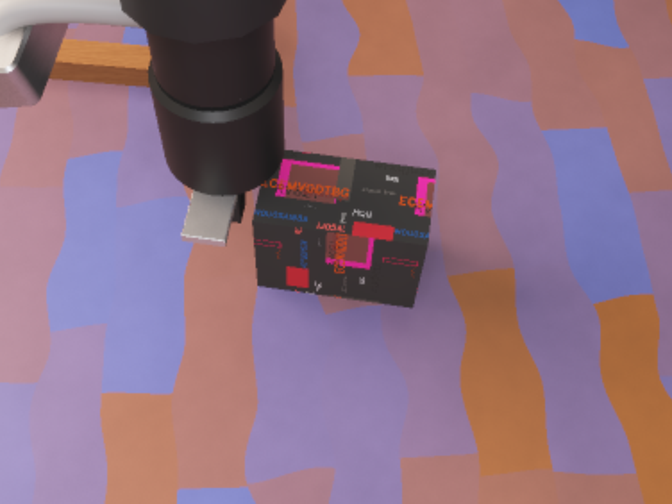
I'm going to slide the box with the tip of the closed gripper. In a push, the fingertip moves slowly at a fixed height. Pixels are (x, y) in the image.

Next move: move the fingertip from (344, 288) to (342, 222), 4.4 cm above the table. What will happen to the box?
It slides along with almost no turn.
